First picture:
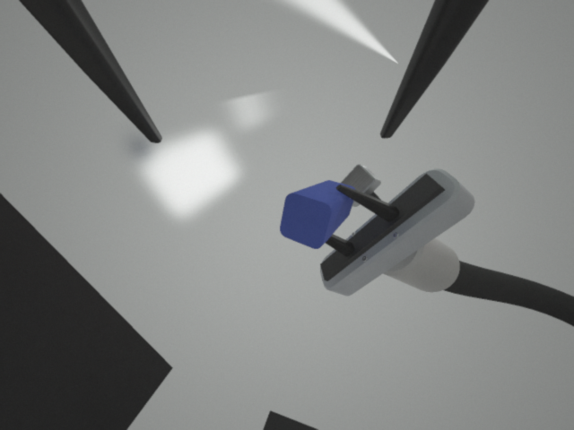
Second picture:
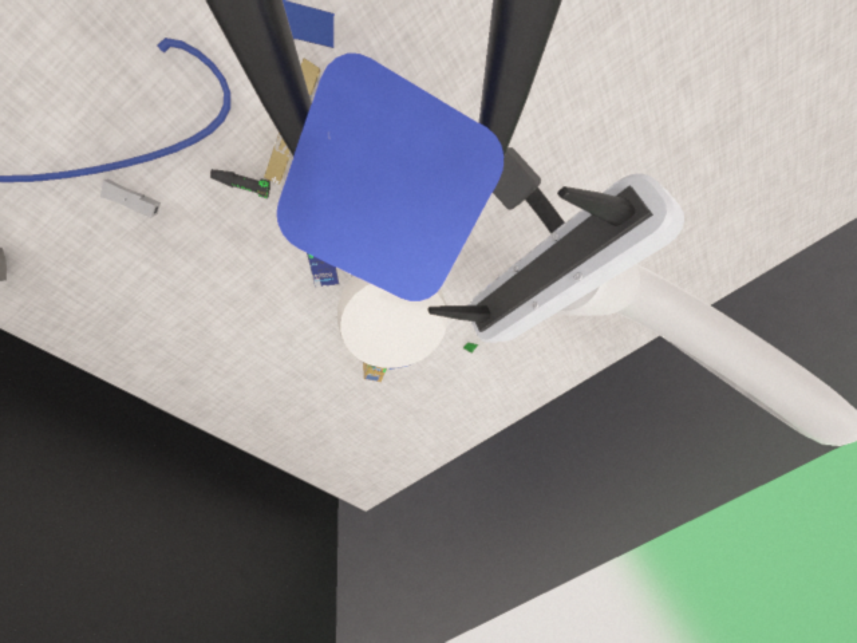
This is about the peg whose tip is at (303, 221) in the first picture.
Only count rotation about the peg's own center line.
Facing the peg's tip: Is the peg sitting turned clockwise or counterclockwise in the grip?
Counterclockwise

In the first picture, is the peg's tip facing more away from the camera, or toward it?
Toward

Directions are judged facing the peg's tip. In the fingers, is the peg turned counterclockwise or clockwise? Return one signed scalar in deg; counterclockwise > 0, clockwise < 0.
28
